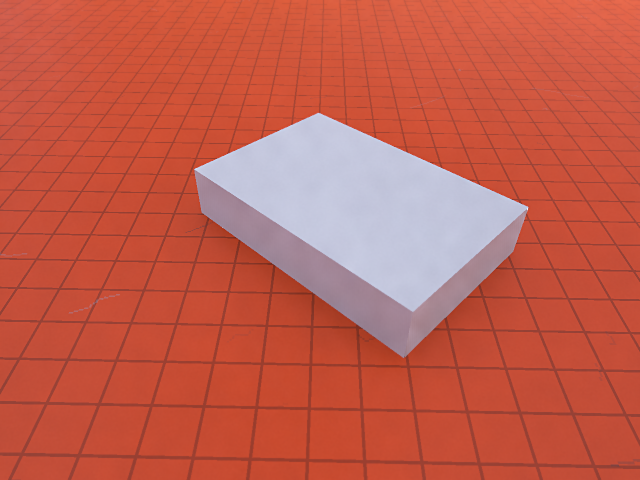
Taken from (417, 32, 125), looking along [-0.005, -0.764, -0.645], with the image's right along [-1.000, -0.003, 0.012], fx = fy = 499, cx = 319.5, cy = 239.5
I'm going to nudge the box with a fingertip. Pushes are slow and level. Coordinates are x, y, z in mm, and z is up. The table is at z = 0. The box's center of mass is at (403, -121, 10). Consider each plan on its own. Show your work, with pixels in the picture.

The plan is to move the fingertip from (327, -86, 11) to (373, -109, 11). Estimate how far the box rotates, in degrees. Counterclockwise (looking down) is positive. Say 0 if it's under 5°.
Center of mass: (352, 210)
Path: (590, 275) to (436, 230)
Looking along the push, its line passes 2 mm right of the center of mass.
That leaves almost no lever to turn it.
Answer: 0

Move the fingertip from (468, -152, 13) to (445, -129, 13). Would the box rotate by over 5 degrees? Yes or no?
Center of mass: (352, 210)
Path: (197, 159) to (246, 190)
Looking along the push, its line passes 23 mm right of the center of mass.
Pushing on the right turns it counterclockwise.
Answer: Yes

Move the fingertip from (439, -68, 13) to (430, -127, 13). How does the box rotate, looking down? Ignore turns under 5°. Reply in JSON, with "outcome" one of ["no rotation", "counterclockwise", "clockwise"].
Center of mass: (352, 210)
Path: (241, 308) to (284, 193)
Looking along the push, its line passes 27 mm left of the center of mass.
Pushing on the left turns it clockwise.
Answer: {"outcome": "clockwise"}
